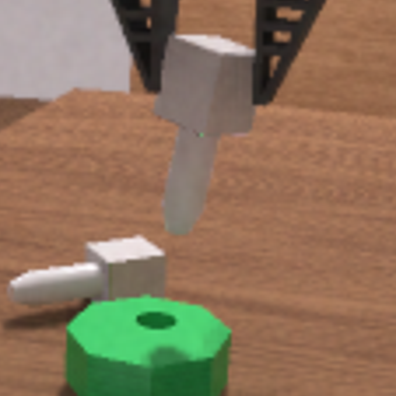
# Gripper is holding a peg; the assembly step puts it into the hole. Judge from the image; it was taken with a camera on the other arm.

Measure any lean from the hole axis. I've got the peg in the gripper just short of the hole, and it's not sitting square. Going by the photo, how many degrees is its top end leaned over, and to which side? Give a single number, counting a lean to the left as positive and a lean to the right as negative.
-8.9°
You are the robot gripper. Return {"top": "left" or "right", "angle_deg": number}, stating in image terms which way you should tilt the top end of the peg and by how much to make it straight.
{"top": "left", "angle_deg": 8.9}
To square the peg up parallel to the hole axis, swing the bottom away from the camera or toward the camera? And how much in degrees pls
Toward, 2.3 degrees
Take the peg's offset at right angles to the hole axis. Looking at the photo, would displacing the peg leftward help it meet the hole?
Yes
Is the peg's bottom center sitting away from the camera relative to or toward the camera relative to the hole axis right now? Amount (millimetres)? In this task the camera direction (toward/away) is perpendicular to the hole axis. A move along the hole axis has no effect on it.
Can't tell exactly from this view: somewhere between 11 mm toward and 2 mm away. A closer look or another angle would help.
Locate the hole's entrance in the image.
x=156, y=320
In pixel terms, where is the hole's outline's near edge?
x=155, y=329
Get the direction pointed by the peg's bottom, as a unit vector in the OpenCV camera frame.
[-0.22, 0.90, 0.38]
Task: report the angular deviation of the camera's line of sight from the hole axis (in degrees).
65.5 degrees
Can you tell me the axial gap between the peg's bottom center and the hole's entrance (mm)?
33 mm
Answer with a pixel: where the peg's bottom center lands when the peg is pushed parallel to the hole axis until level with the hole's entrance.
x=171, y=322
